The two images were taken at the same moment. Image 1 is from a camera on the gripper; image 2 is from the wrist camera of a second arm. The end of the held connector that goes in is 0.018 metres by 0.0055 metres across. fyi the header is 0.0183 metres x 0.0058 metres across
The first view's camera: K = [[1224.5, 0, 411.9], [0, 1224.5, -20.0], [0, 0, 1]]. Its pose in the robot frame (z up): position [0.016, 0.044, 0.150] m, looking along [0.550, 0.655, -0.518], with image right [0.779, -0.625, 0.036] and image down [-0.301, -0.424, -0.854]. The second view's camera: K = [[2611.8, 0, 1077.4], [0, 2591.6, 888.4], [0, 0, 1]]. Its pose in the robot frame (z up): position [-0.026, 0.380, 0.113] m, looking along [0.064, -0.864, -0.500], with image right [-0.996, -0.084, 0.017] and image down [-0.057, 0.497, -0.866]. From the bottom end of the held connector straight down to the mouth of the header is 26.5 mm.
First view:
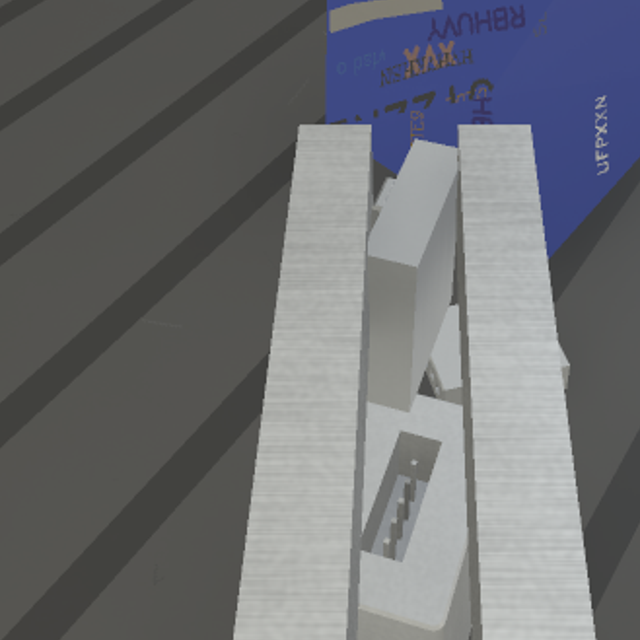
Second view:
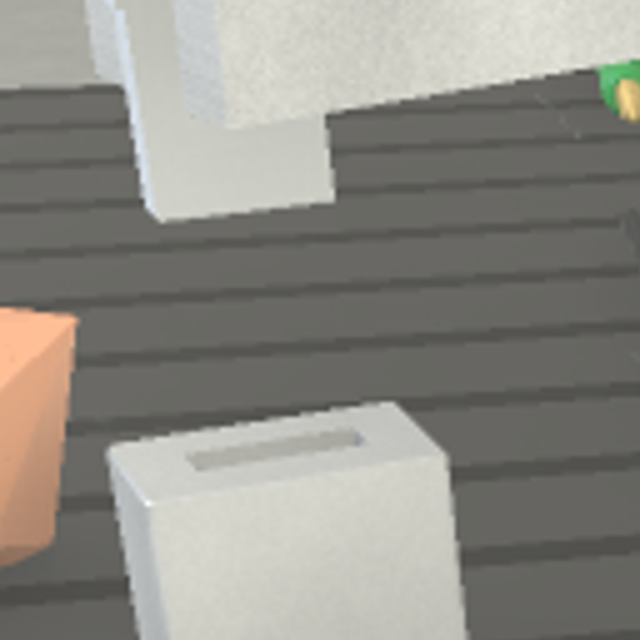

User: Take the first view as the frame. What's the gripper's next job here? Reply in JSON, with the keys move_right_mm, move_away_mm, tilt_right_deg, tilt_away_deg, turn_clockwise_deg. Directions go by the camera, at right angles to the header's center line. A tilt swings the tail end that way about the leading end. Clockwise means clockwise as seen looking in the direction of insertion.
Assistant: {"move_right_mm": 0.0, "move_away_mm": 0.0, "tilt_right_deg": 0, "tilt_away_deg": 0, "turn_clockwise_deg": 0}

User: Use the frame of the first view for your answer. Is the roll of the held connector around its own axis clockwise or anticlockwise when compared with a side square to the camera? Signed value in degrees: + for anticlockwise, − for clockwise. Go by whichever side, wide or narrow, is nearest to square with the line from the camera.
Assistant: -14

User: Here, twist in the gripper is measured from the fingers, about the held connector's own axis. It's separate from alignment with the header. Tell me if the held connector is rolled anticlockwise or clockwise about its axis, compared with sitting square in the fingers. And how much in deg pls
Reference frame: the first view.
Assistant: clockwise, 16 degrees
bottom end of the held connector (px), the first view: (408, 348)
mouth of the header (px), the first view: (401, 493)
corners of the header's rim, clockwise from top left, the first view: (400, 430), (442, 441), (402, 562), (356, 549)
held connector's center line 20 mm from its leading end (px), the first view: (415, 219)
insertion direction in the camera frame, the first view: [-0.04, 0.85, 0.52]
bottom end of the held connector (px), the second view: (241, 206)
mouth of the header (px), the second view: (276, 449)
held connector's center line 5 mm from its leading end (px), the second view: (234, 157)
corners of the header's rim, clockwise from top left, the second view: (183, 454), (352, 427), (368, 443), (196, 471)
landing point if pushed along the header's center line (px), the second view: (276, 448)
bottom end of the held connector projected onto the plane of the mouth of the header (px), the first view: (401, 493)
